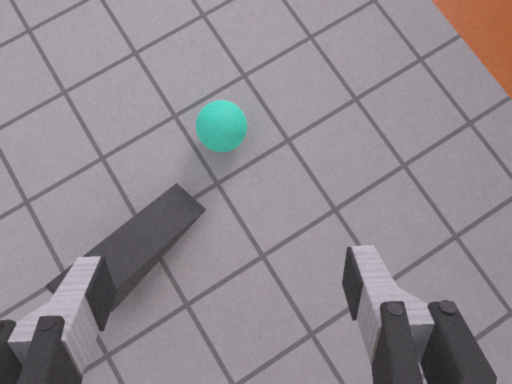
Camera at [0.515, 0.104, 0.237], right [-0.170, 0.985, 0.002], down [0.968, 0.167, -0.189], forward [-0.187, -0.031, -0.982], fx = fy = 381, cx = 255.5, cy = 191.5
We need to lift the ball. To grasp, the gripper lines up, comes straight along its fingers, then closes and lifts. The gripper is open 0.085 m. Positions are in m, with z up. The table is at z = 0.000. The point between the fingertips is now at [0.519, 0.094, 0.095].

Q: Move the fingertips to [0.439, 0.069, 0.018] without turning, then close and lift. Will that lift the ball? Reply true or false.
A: true

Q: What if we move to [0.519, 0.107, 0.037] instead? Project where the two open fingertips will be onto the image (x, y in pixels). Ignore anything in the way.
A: [177, 276] and [343, 269]

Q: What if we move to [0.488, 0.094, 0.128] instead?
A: [94, 173] and [382, 162]
